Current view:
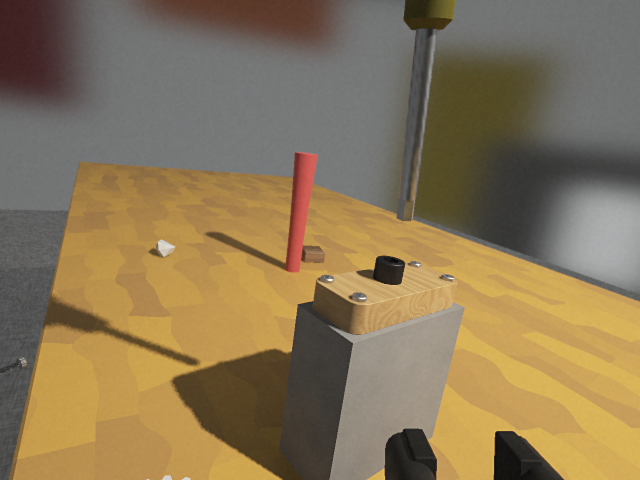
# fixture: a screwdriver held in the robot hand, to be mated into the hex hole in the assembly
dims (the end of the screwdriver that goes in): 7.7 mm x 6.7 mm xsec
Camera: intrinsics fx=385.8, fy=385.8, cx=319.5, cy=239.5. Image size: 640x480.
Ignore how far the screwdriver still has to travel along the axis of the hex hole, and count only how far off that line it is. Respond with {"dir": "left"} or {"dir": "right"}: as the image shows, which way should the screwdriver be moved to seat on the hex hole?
{"dir": "left"}
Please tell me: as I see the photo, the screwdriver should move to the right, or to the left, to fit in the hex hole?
To the left
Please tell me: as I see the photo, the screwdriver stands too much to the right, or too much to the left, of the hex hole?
Too much to the right
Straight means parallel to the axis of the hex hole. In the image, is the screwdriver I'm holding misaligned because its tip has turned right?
Yes
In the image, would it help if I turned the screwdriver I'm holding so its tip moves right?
No
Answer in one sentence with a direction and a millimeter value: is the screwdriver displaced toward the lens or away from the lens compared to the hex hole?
It is displaced 11.0 mm toward the lens.
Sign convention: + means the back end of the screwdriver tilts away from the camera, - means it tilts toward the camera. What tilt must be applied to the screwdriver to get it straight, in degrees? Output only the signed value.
+10
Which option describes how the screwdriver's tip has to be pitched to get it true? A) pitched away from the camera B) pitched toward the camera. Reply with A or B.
B
